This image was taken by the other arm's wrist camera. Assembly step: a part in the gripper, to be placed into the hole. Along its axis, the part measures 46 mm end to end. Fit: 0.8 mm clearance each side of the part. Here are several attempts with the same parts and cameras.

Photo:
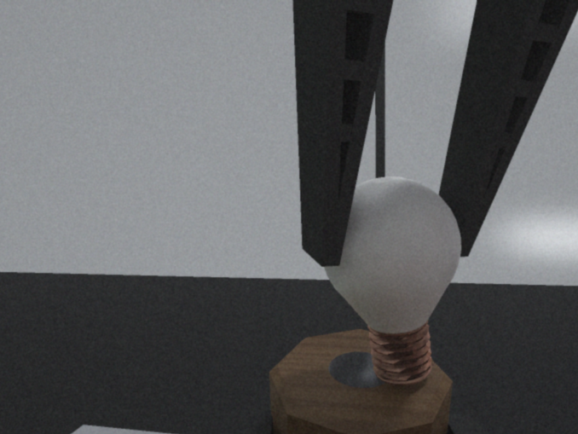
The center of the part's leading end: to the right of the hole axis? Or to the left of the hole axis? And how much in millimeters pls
9.9 mm right
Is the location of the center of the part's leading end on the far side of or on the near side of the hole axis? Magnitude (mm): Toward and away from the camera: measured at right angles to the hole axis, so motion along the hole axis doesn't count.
0.6 mm to the near side
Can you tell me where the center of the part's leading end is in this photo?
(402,369)
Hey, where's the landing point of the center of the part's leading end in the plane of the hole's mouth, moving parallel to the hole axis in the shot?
(402,373)
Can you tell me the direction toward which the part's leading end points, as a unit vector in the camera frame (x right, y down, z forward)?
[0.16, 0.92, 0.35]

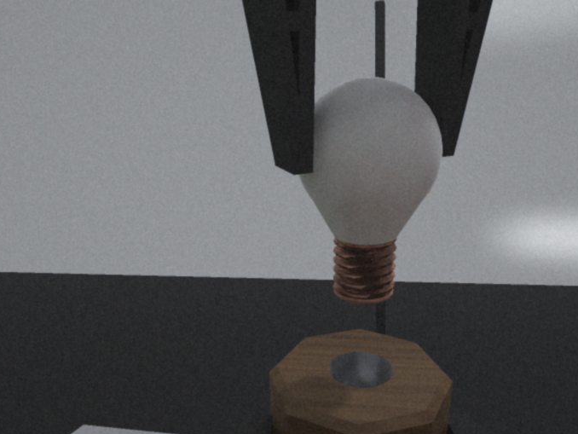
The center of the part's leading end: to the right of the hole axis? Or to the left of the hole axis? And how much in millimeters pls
0.0 mm
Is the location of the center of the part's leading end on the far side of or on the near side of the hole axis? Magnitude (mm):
0.0 mm
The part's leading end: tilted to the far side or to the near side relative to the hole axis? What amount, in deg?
0.0°
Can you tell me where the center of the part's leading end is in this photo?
(363,291)
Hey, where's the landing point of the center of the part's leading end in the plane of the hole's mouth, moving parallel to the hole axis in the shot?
(360,368)
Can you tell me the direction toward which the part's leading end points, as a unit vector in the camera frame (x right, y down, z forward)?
[0.02, 0.93, 0.37]

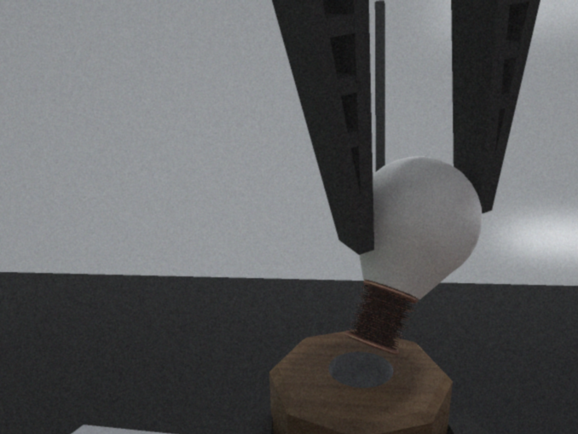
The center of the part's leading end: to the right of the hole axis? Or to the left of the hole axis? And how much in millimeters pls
2.2 mm right
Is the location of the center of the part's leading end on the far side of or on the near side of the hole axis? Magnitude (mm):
1.2 mm to the near side
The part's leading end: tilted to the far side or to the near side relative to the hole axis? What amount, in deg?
28.4° to the near side
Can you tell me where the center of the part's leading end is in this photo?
(371,345)
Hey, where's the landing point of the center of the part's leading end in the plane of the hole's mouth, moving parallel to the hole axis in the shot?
(370,372)
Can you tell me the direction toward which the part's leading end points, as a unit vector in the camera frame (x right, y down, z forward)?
[-0.35, 0.94, -0.06]

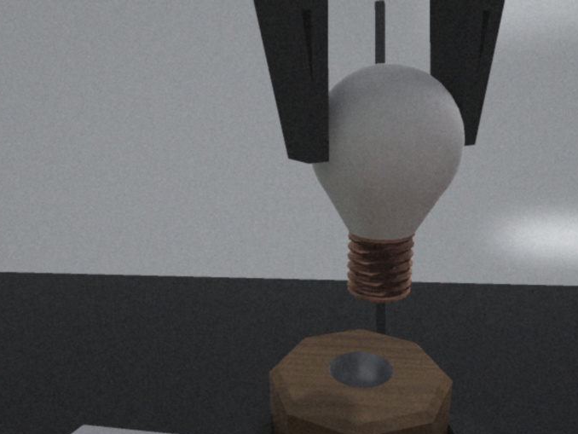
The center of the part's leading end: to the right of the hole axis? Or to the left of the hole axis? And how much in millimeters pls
3.4 mm right
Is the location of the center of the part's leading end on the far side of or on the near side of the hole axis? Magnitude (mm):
4.4 mm to the near side
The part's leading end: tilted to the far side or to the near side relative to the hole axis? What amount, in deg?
0.0°
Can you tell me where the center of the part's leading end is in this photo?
(378,289)
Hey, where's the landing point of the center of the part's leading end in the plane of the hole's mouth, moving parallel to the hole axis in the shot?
(374,380)
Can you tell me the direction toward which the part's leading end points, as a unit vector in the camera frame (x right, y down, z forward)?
[0.02, 0.93, 0.37]

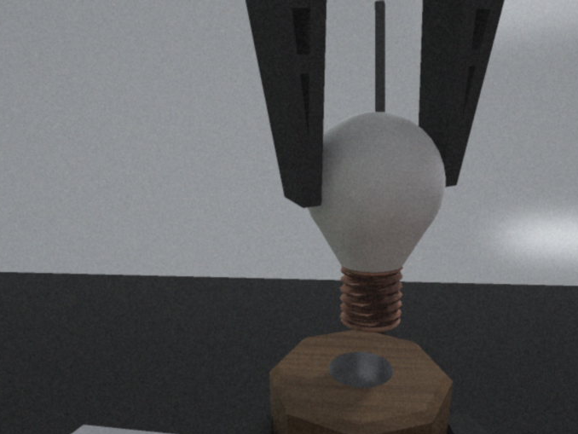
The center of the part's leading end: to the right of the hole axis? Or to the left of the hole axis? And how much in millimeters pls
1.8 mm right
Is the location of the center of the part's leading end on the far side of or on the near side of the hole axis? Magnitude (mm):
1.5 mm to the near side
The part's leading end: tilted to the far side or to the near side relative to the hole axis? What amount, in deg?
5.8° to the near side
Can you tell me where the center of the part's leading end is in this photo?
(370,321)
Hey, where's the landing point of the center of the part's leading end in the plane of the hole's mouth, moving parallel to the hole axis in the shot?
(368,372)
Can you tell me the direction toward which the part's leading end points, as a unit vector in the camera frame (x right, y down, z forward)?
[0.02, 0.96, 0.28]

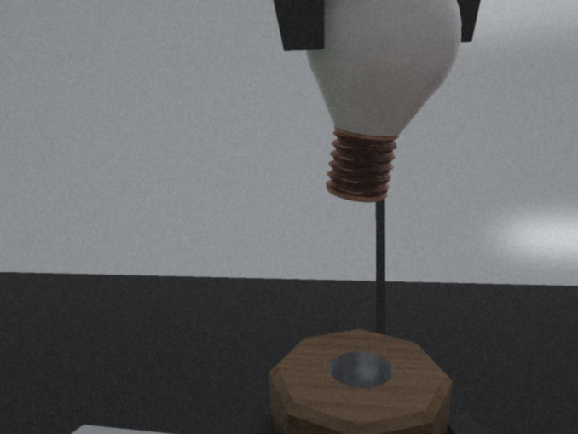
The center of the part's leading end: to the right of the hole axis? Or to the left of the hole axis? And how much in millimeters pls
2.2 mm left
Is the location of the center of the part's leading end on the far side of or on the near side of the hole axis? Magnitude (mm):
3.3 mm to the far side
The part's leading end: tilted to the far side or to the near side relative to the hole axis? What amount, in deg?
1.7° to the far side
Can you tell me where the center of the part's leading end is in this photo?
(356,192)
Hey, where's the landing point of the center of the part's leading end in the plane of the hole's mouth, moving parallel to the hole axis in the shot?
(352,360)
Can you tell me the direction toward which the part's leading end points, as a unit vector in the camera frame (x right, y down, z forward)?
[-0.11, 0.90, 0.41]
